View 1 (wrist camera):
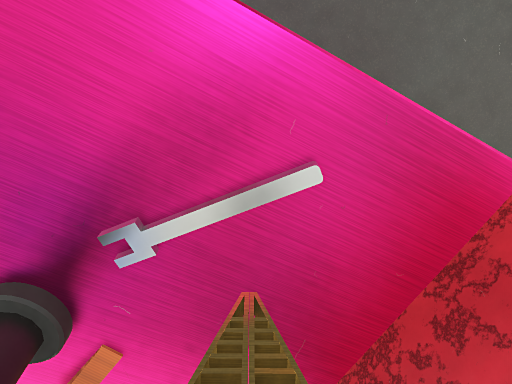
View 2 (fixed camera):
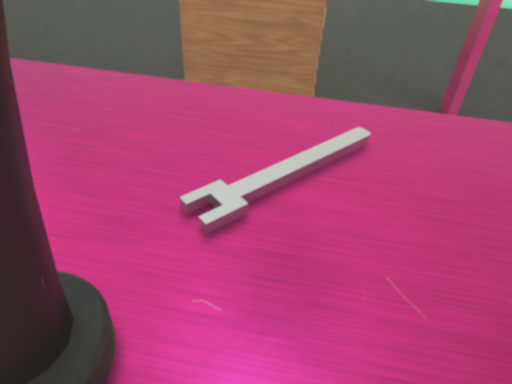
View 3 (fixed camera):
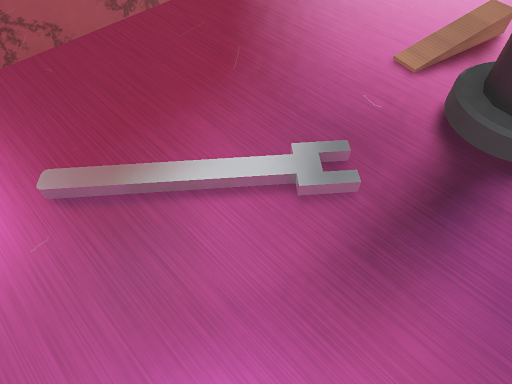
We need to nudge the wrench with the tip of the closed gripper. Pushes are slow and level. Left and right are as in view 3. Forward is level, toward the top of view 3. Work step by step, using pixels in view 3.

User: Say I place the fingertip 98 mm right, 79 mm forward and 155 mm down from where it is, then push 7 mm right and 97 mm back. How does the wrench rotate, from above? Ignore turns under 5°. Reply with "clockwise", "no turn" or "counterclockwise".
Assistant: Center of mass: (214, 173)
Path: (276, 126) to (295, 250)
Looking along the push, its line passes 44 mm left of the center of mass.
Pushing on the left turns it clockwise.
Answer: clockwise
